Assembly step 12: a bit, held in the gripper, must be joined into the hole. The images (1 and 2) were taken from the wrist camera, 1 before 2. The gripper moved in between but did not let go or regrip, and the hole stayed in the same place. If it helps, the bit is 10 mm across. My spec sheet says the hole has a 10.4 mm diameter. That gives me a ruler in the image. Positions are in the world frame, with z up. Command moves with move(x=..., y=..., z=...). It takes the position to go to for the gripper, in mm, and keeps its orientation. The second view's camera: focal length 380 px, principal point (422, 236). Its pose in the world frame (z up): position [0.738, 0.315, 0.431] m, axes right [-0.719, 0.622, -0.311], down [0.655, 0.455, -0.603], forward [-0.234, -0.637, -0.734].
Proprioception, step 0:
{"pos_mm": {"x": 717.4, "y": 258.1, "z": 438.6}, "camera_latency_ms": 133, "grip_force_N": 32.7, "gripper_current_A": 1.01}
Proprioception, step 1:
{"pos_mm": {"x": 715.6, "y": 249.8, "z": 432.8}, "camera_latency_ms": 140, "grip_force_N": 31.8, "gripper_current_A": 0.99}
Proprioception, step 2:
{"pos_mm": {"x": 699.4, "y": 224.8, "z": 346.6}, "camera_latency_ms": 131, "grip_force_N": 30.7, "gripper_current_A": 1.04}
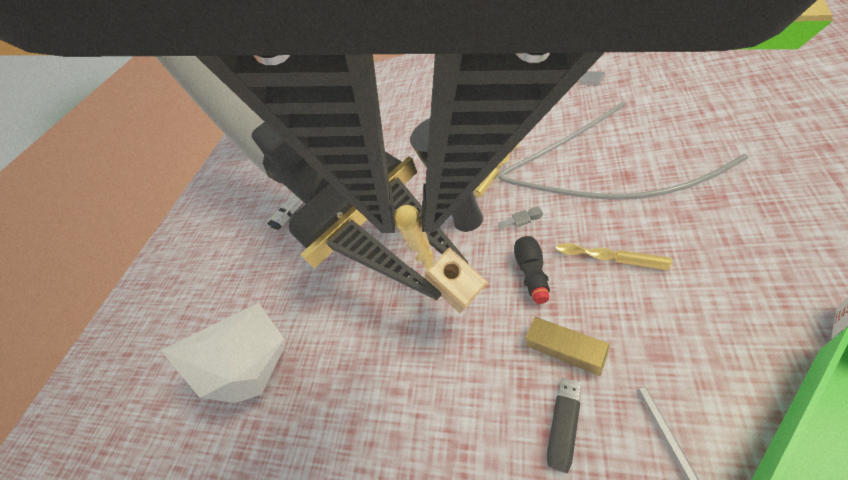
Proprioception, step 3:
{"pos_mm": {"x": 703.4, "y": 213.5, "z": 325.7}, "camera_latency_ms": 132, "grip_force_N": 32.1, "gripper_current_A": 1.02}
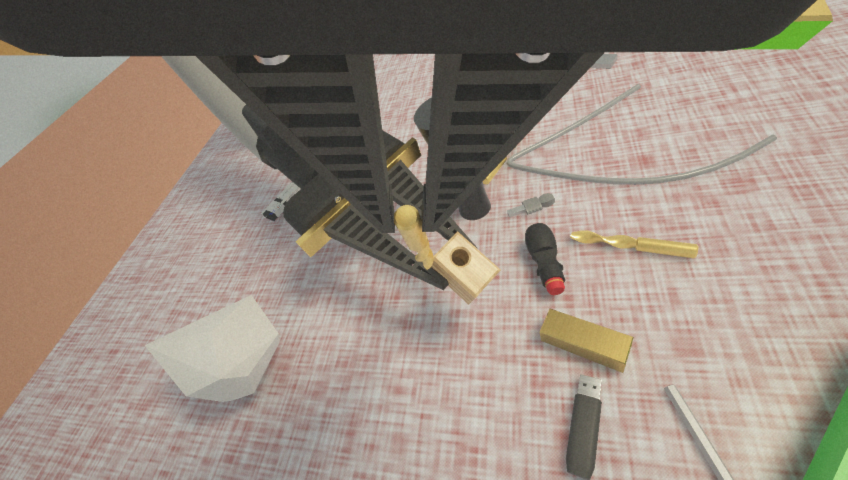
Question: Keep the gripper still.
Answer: move(x=703.4, y=213.5, z=325.7)
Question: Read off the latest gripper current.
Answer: 1.02 A
